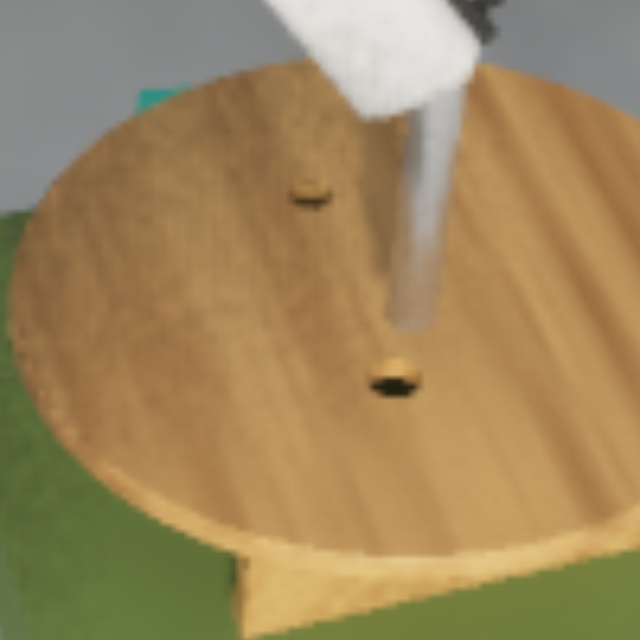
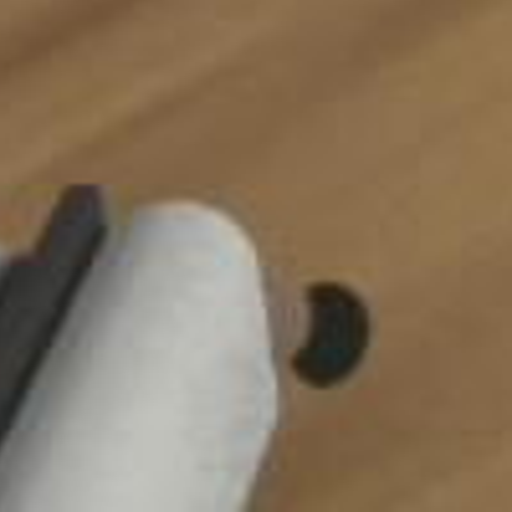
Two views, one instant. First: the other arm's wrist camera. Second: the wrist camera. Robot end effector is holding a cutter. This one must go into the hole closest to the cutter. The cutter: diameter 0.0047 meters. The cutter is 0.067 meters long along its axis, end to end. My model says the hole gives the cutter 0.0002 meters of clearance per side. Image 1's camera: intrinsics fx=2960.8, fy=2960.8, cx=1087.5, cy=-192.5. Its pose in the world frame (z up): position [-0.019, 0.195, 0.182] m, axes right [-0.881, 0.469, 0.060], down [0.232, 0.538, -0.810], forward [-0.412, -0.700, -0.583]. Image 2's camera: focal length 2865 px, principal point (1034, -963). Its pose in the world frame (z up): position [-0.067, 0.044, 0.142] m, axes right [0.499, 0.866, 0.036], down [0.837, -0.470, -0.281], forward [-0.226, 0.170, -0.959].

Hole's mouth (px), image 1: (394, 378)
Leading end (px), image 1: (410, 319)
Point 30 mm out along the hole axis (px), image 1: (425, 119)
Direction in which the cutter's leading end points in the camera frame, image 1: [-0.21, 0.84, 0.51]
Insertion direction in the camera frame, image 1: [-0.21, 0.84, 0.51]
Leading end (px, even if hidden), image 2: (266, 320)
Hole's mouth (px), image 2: (321, 334)
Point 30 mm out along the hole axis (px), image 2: (126, 330)
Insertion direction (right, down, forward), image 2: [0.05, 0.42, 0.91]
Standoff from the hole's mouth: 6.4 mm
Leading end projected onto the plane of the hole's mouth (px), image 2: (302, 321)
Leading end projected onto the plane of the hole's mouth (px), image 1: (403, 371)

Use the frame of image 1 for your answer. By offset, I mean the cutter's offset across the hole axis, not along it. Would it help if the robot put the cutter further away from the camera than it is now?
No
